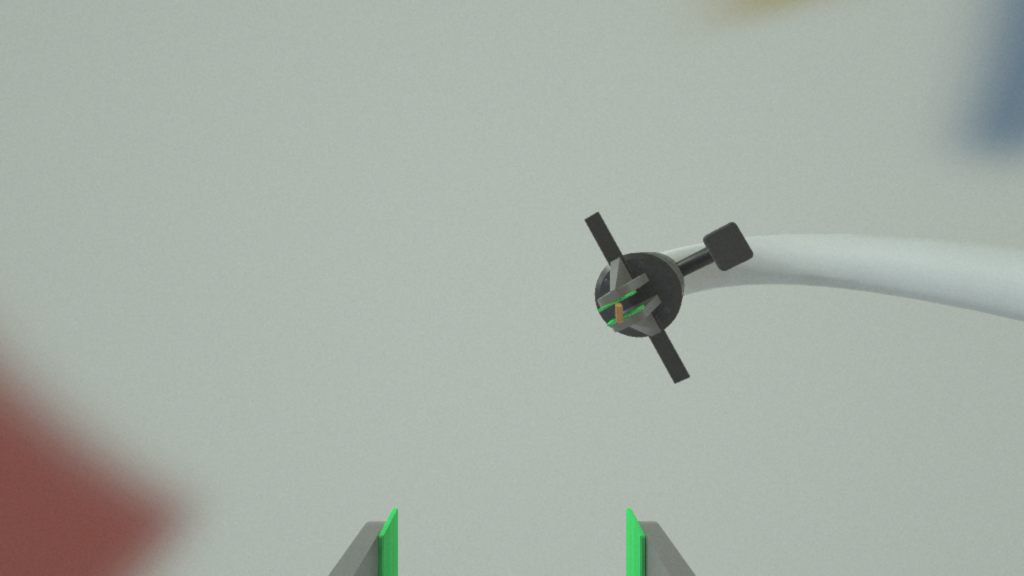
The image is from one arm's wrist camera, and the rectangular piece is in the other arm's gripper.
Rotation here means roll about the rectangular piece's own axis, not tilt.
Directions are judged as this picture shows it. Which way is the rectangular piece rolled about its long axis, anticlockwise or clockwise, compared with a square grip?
clockwise
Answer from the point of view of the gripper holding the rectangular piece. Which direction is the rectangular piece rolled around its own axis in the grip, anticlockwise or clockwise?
anticlockwise
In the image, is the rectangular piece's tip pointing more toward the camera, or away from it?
toward
